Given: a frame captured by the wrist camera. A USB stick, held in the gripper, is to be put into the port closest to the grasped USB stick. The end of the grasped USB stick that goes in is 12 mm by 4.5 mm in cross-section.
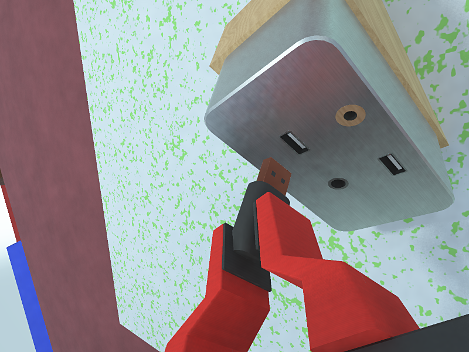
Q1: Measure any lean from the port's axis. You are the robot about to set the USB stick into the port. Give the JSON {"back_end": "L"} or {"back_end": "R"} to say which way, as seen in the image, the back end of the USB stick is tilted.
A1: {"back_end": "L"}

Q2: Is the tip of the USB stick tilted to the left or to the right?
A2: The tip is tilted to the right.

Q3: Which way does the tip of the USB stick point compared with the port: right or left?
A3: Right

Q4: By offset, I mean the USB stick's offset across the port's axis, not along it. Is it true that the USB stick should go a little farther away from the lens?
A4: No

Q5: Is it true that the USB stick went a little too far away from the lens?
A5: Yes

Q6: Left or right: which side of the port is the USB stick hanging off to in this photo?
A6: left

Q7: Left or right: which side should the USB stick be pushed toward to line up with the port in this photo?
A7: right

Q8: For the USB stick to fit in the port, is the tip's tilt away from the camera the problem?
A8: No
